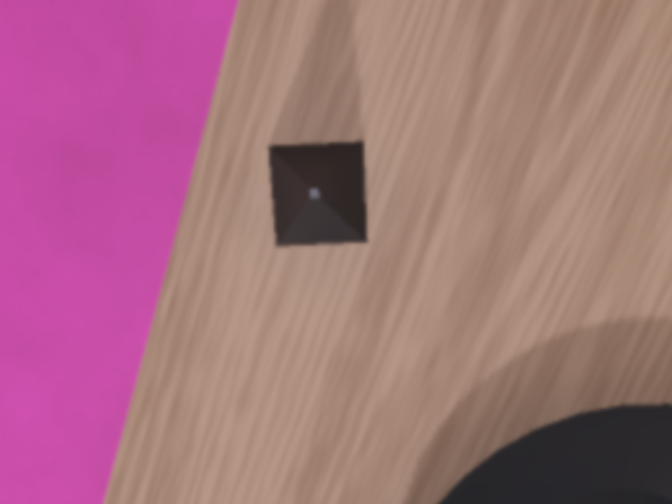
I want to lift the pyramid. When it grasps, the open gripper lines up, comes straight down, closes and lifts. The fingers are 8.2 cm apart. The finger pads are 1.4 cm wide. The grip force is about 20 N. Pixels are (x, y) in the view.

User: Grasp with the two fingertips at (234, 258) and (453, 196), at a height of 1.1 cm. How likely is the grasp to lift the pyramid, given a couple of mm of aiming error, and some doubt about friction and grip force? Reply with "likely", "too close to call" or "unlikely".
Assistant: likely
